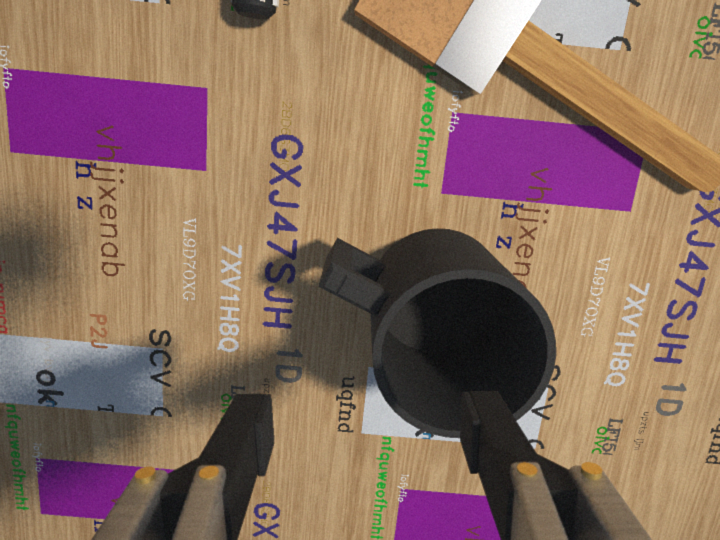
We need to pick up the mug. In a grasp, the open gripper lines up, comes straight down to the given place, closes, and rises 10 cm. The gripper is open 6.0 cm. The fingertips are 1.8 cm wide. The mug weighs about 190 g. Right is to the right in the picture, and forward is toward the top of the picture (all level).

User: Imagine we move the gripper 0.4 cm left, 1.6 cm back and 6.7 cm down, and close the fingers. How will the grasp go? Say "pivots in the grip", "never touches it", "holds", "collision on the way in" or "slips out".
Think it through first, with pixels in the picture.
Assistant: Open fingertips: (291, 368) and (423, 366)
Their height above the table: 6.1 cm
Way in: clear.
The fingers overlap it by 2.2 cm from their tips.
Width at the pads: 0.4 cm
Once gripped, the pads press on it about 10° from head-on.
Weight: about 190 g
Center of mass: (435, 310), 3.2 cm horizontally from the middle of where it's gripped
The pads can hold that.
Answer: holds

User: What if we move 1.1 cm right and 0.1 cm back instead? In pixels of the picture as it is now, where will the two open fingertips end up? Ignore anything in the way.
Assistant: (306, 420) and (493, 418)

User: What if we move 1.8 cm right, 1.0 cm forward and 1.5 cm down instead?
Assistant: (331, 367) and (505, 365)

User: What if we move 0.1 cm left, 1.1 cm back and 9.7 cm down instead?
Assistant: (303, 334) and (422, 332)

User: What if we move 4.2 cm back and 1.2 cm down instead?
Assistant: (284, 502) and (448, 501)

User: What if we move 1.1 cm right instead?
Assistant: (307, 418) and (494, 416)

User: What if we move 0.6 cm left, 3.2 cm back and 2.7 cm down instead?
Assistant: (272, 455) and (427, 453)

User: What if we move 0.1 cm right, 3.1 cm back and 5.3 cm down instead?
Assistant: (298, 415) and (436, 414)

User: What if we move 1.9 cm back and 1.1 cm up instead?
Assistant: (269, 491) and (462, 489)
